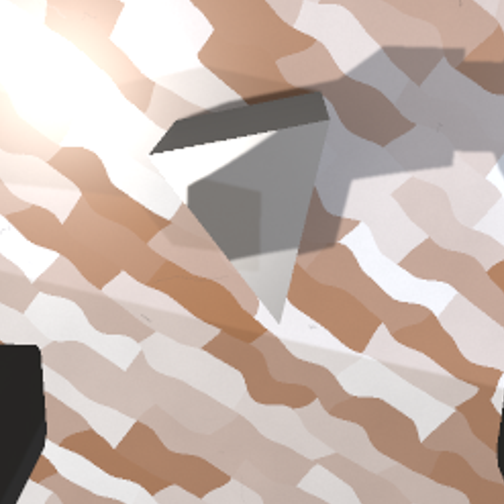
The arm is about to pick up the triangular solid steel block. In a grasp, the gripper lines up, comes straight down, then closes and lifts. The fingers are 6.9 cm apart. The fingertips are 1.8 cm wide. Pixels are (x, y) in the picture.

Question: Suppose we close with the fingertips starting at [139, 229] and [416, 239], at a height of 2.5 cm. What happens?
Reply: It's held firmly, and lifts cleanly.
